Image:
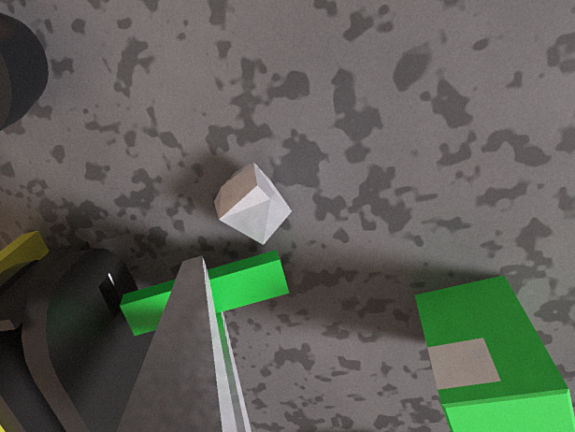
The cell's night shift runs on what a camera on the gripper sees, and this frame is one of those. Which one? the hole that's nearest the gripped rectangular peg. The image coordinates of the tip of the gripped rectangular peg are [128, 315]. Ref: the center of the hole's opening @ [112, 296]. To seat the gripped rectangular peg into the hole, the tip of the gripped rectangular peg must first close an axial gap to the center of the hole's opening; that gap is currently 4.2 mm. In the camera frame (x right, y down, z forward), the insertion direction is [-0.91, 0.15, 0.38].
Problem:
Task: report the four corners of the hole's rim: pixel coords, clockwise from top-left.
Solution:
[109, 274], [124, 305], [114, 319], [99, 287]
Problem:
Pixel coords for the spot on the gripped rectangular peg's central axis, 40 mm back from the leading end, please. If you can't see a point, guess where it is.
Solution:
[255, 279]
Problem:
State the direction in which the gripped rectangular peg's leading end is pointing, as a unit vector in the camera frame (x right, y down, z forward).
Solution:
[-0.95, 0.28, 0.15]
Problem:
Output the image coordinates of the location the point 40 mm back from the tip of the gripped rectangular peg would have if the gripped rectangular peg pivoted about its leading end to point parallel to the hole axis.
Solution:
[254, 299]
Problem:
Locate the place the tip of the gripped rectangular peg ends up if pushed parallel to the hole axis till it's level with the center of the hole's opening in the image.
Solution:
[117, 316]
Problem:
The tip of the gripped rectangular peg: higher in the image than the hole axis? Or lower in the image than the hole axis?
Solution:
Lower
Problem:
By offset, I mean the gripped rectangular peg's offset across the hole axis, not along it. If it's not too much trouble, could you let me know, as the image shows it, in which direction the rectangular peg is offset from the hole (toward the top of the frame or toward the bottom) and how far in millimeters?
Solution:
Toward the bottom of the frame, 6.2 mm
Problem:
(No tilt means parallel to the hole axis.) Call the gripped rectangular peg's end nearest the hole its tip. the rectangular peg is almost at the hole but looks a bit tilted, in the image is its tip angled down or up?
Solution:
its tip is angled down.
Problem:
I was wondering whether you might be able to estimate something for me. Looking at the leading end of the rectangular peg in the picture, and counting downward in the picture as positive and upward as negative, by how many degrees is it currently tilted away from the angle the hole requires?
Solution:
+8°
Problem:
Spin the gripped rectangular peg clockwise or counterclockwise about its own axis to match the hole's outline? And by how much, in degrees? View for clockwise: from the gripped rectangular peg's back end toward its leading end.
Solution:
0 degrees
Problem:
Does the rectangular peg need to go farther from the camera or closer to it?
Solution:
Closer to the camera, by 1.5 mm.
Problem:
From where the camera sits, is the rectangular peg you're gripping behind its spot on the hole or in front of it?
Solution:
Behind
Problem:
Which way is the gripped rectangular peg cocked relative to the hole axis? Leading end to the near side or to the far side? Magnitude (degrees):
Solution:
Near side, 13 degrees
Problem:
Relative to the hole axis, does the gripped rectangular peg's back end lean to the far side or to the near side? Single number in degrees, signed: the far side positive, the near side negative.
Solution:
13
